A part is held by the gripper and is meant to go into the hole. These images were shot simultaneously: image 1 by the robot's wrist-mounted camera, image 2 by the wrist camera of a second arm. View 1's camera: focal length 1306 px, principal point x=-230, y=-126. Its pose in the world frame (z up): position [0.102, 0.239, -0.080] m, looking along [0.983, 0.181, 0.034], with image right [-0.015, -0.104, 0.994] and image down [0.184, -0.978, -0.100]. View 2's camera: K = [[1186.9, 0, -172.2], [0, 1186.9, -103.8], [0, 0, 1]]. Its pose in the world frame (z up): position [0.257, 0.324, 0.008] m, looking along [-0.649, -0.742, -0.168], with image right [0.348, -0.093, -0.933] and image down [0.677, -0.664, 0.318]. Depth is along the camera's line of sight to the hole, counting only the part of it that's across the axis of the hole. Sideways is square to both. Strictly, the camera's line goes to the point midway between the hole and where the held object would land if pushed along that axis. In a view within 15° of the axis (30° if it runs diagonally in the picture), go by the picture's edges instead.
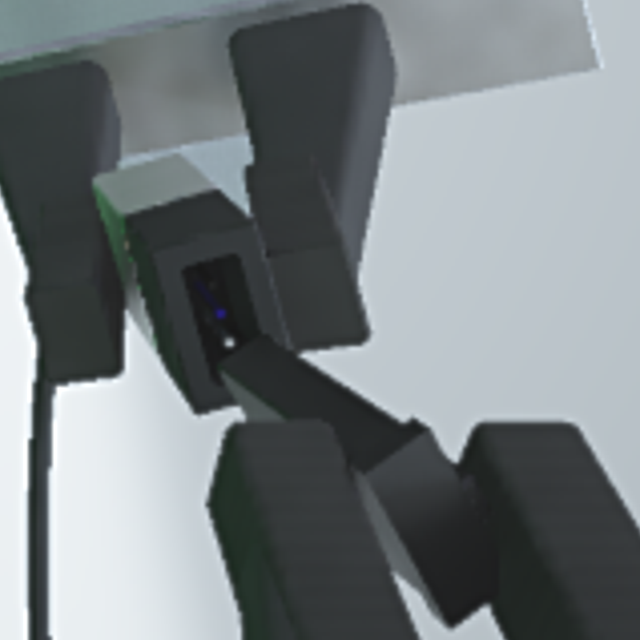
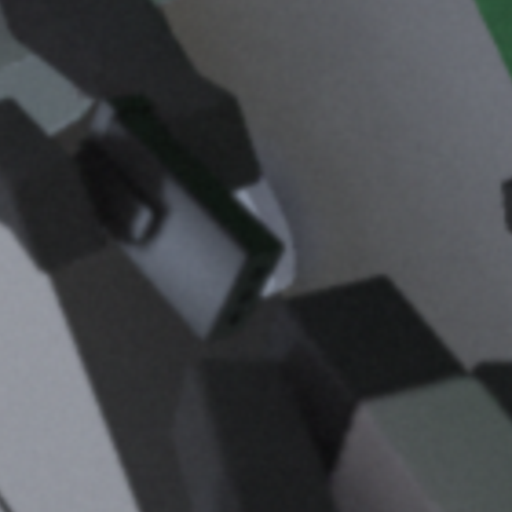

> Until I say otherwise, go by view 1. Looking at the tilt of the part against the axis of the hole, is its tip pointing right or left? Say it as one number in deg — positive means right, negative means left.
-10
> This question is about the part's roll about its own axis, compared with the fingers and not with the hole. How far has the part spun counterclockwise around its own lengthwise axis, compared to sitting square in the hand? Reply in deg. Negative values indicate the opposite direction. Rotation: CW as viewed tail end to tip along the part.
30
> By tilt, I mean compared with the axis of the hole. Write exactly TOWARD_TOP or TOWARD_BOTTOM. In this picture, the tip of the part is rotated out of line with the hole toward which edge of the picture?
TOWARD_BOTTOM
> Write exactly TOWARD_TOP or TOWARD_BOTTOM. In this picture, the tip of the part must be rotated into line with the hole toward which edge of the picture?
TOWARD_TOP
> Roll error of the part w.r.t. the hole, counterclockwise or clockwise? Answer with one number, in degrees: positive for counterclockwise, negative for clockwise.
13
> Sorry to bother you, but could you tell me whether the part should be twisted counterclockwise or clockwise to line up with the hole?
Clockwise
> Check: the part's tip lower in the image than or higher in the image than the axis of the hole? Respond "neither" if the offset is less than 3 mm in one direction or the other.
lower
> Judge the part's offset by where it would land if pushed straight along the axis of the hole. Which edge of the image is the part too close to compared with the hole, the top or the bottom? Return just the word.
bottom
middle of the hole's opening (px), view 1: x=226, y=319
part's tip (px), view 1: x=270, y=403
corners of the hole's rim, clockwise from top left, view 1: x=179, y=267, x=238, y=251, x=272, y=371, x=213, y=388
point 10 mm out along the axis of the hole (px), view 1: x=264, y=366
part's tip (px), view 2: x=246, y=296
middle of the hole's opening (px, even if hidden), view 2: x=311, y=349
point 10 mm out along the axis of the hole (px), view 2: x=248, y=262
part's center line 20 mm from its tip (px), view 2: x=117, y=160
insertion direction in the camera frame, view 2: [0.27, 0.51, -0.82]
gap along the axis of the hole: 9.2 mm
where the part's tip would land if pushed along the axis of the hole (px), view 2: x=303, y=376
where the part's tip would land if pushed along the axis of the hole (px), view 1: x=235, y=358
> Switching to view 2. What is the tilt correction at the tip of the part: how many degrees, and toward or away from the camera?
6° toward the camera
